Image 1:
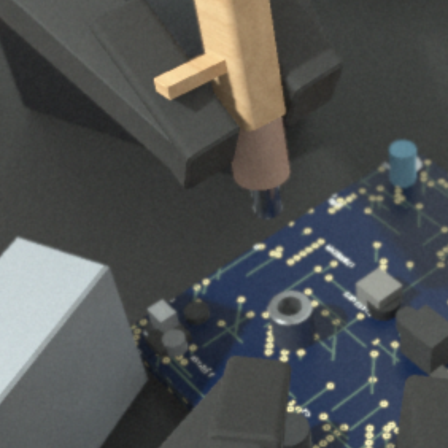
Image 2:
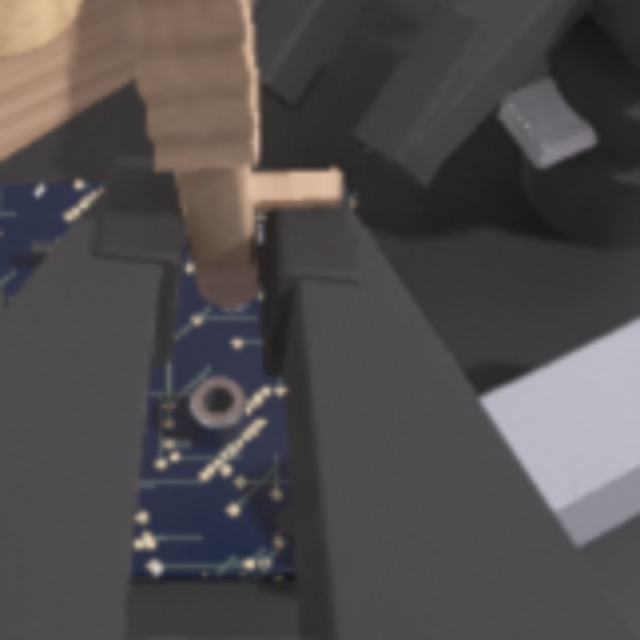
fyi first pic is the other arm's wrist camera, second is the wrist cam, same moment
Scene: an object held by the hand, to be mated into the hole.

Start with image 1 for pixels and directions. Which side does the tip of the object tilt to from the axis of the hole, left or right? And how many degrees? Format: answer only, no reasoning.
1° right
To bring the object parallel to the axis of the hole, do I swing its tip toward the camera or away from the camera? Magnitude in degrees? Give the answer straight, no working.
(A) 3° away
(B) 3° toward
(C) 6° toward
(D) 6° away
D
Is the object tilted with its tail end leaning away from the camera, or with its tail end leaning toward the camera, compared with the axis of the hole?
Away
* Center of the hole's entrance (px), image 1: [289, 306]
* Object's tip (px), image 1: [268, 210]
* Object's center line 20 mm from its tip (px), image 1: [249, 103]
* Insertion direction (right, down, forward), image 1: [0.04, 0.61, 0.79]
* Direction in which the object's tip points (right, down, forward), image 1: [0.07, 0.69, 0.72]
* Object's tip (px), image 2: [233, 298]
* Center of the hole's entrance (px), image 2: [218, 400]
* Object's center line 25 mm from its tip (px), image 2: [220, 208]
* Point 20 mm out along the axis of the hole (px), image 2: [214, 337]
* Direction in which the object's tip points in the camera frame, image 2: [0.05, 0.50, 0.87]
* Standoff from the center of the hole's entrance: 27 mm
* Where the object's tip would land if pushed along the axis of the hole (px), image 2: [236, 388]
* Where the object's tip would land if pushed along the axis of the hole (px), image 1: [285, 319]
